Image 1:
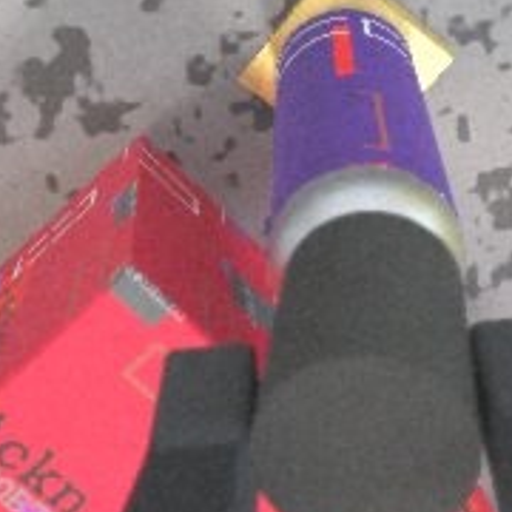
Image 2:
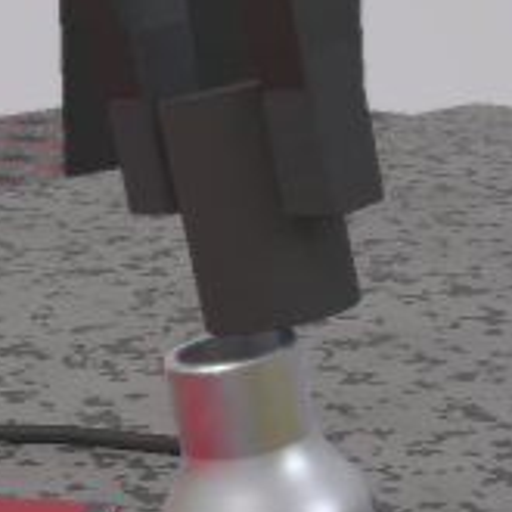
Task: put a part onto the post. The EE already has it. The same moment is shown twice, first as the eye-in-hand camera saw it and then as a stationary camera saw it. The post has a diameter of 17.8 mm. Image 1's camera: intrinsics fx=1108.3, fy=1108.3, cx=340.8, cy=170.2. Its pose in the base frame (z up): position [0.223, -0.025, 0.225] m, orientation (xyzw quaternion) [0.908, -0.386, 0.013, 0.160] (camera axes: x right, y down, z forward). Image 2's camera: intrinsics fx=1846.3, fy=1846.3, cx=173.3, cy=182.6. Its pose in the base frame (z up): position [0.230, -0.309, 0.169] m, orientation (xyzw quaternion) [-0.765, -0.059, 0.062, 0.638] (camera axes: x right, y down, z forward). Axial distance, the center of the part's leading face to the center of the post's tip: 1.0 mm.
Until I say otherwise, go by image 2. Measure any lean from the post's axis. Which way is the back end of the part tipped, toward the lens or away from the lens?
Away from the lens

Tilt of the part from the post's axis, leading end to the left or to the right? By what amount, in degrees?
right, 1°

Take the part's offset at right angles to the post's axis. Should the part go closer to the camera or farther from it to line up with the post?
Closer

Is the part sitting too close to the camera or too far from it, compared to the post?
Too far
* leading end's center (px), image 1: (372, 292)
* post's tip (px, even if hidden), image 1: (377, 358)
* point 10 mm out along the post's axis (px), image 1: (382, 409)
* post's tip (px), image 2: (230, 346)
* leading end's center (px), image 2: (283, 315)
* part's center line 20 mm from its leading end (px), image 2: (252, 166)
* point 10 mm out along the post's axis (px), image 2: (215, 271)
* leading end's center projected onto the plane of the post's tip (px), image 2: (285, 323)
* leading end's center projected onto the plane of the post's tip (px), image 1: (371, 287)
